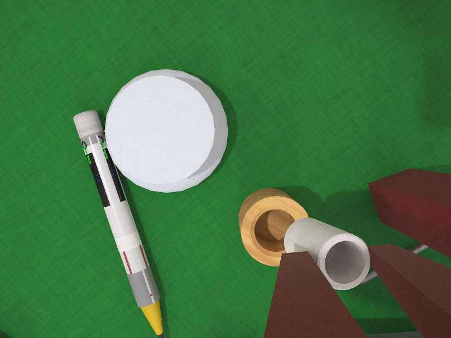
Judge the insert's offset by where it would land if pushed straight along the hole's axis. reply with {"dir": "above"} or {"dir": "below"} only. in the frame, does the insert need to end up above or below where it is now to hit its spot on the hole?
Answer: {"dir": "below"}
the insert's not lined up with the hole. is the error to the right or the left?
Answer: to the right
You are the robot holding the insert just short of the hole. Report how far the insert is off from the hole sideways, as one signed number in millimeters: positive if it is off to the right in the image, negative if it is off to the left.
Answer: +7.5 mm
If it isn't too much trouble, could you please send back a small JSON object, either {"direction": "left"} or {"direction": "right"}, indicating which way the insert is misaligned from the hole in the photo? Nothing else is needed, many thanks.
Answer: {"direction": "right"}
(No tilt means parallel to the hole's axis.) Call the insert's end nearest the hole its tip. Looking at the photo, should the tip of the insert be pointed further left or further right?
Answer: It should be pointed further right.
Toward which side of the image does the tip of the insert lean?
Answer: Left
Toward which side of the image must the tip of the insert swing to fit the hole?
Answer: Right
